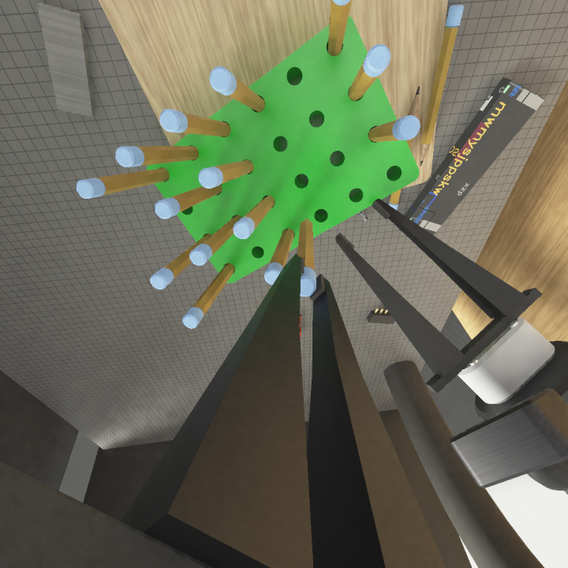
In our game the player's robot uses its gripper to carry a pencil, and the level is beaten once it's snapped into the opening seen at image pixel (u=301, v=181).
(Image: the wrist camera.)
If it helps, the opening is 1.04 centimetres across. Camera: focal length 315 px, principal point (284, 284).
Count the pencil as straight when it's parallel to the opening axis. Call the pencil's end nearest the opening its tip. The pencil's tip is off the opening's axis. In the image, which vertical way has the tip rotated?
Up
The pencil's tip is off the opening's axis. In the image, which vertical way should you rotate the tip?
Down
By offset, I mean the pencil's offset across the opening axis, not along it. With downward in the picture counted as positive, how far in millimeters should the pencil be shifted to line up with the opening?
-25.1 mm
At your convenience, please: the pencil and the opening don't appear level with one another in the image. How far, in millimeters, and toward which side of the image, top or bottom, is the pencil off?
Toward the bottom, 25.1 mm
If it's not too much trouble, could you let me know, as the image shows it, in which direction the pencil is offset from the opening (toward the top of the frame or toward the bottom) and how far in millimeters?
Toward the bottom of the frame, 25.1 mm
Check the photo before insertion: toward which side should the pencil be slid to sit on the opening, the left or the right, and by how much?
The left, 5.0 mm
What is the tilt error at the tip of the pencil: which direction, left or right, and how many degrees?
Left, 2°
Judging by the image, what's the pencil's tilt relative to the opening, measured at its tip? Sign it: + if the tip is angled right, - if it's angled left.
-2°
